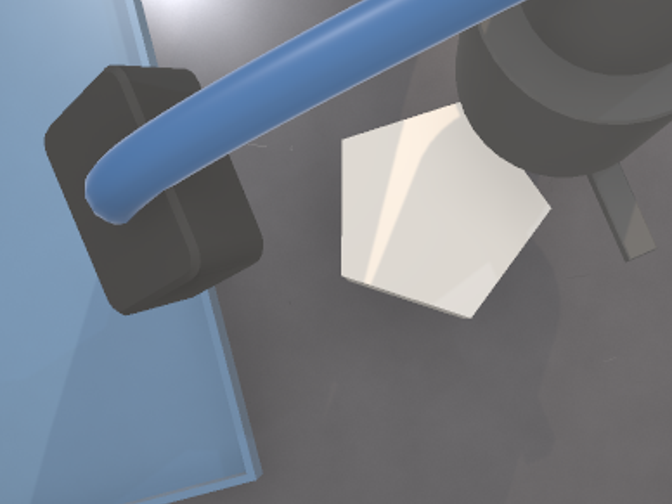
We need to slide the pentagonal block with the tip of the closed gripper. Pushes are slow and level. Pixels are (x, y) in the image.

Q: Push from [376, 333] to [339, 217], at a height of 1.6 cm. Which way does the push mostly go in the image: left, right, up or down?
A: up

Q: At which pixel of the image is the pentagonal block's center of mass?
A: [434, 214]

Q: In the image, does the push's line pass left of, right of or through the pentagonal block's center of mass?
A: Left of it

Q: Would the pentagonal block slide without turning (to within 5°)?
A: No
